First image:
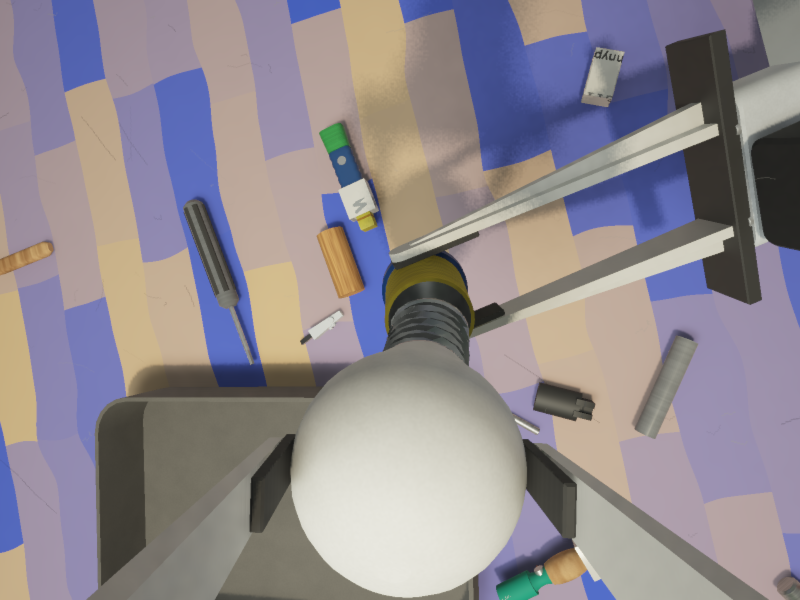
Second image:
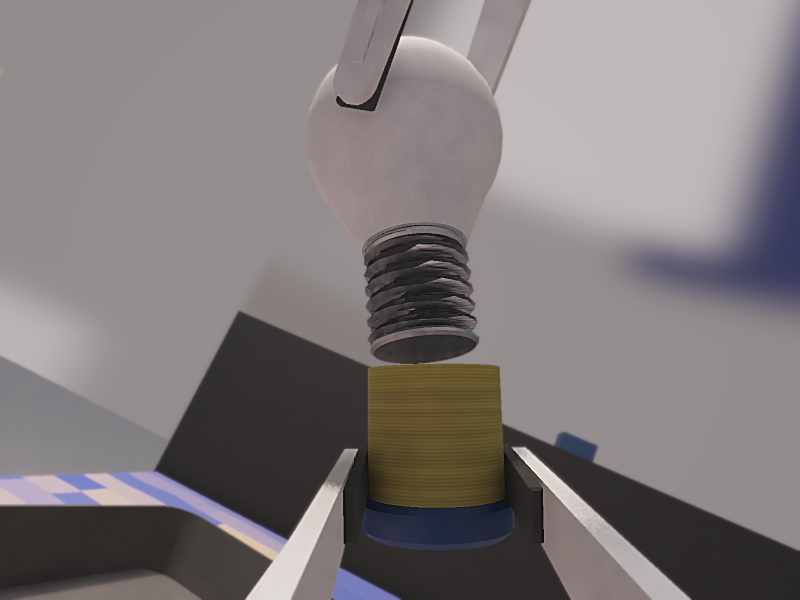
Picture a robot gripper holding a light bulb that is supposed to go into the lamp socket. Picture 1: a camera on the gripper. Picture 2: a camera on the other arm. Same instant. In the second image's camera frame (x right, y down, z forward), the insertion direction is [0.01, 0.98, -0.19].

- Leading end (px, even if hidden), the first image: (429, 331)
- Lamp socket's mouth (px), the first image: (429, 320)
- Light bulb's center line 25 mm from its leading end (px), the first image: (422, 378)
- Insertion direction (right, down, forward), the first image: [-0.01, -0.35, 0.93]
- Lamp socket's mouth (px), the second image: (433, 368)
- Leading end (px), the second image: (424, 350)
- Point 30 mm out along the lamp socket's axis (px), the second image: (430, 240)
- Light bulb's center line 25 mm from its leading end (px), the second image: (415, 252)
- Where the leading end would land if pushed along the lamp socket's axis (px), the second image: (425, 368)
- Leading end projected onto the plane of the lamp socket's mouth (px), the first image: (429, 326)
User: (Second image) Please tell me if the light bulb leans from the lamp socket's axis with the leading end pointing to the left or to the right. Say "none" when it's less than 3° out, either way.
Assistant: Right
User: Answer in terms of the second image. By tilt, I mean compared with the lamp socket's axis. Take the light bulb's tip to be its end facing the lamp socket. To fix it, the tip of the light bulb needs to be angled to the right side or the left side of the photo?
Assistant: It needs to be angled to the left side.
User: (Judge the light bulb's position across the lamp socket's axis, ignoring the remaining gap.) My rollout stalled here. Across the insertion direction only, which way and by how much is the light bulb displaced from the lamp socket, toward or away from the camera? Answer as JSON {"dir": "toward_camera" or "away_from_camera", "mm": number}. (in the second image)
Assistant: {"dir": "away_from_camera", "mm": 0.8}
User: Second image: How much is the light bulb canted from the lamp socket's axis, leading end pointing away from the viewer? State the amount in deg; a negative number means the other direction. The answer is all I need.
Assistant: -10
